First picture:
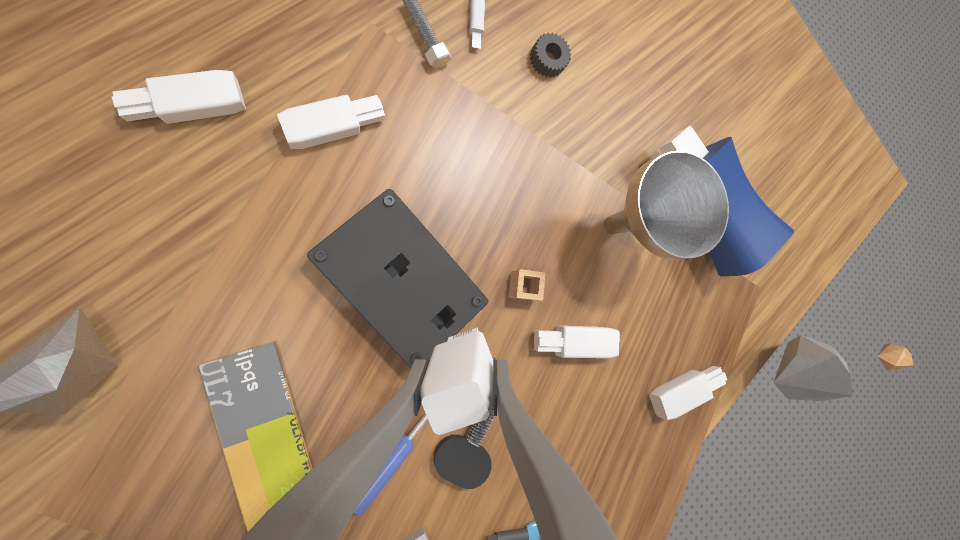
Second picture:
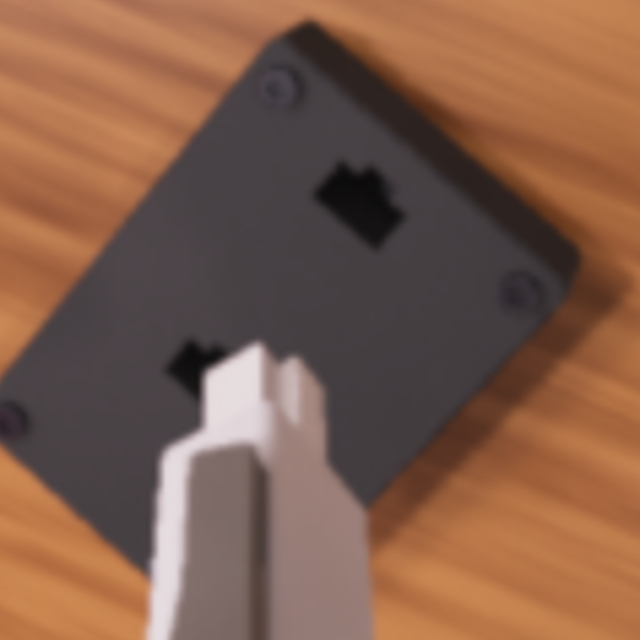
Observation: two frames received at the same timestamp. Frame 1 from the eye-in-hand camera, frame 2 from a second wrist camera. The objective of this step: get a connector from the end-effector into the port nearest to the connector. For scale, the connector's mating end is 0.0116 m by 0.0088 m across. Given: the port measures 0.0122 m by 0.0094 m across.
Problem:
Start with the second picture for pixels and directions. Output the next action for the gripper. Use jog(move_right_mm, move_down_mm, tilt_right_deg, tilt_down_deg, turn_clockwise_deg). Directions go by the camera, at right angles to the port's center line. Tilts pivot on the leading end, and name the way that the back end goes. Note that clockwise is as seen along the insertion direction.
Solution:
jog(-6.1, -2.3, -17, -13, -21)
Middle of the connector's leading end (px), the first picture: (465, 340)
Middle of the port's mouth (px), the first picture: (443, 317)
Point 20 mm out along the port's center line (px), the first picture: (451, 319)
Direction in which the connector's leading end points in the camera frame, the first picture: [0.00, -0.17, 0.99]
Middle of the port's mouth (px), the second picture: (358, 205)
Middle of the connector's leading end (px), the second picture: (265, 396)
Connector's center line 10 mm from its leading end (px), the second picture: (265, 455)
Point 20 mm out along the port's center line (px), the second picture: (321, 246)
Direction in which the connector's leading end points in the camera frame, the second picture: [0.00, -0.46, 0.89]
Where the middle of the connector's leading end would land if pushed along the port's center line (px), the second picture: (401, 225)
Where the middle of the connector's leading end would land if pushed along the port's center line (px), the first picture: (437, 328)
